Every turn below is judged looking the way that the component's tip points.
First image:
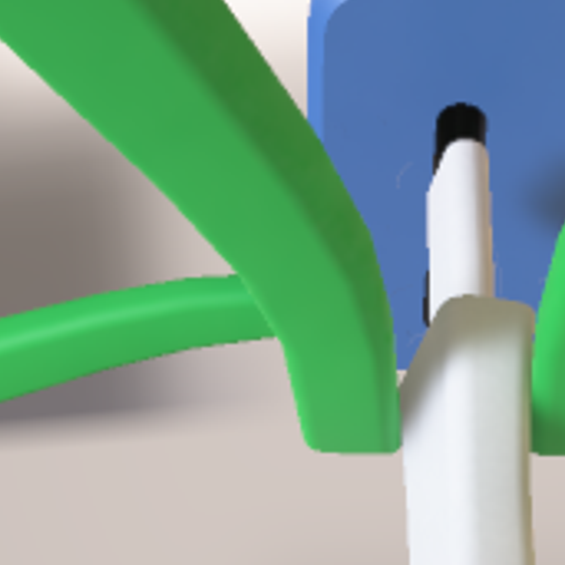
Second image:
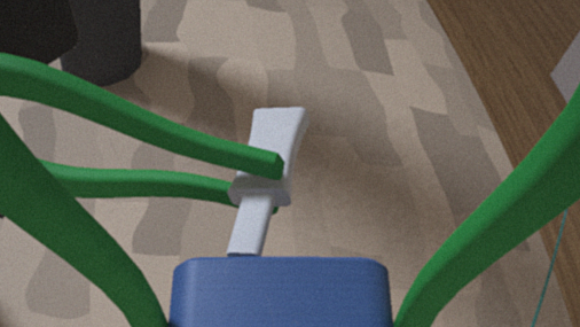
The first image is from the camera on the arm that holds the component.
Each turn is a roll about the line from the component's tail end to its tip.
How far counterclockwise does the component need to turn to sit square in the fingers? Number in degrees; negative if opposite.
16
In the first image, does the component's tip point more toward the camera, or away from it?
away
